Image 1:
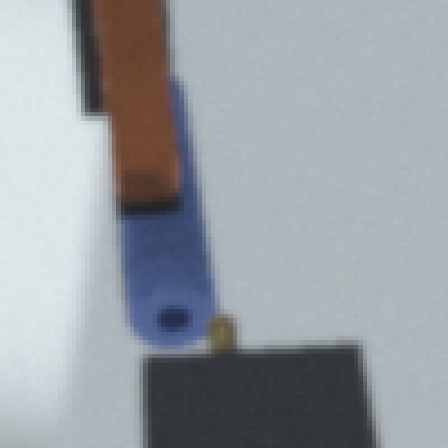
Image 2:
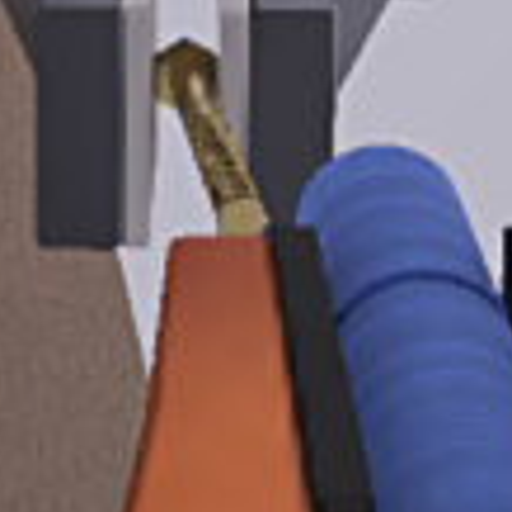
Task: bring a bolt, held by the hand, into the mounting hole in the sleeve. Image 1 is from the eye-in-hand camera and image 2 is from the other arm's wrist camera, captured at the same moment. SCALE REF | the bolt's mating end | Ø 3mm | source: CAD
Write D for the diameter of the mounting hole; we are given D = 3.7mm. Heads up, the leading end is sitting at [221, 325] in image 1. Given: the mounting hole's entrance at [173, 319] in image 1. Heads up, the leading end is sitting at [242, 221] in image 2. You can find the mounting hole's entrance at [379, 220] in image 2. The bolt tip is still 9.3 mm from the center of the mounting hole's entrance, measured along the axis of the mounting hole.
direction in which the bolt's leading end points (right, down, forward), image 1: [-0.01, -0.51, 0.86]
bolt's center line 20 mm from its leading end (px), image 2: [191, 91]
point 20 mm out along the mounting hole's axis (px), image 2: [342, 93]
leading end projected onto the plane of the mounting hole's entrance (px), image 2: [251, 290]
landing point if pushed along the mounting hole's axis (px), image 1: [211, 262]
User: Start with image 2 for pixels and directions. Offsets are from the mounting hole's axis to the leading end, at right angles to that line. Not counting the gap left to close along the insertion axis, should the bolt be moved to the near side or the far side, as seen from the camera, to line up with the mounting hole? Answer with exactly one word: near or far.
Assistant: near
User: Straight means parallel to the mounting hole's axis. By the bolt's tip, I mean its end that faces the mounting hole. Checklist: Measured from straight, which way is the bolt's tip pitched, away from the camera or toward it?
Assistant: The tip is pitched 4° away from the camera.
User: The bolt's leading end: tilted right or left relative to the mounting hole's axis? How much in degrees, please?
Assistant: right, 7 deg
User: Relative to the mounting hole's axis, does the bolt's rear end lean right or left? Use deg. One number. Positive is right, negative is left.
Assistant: -7
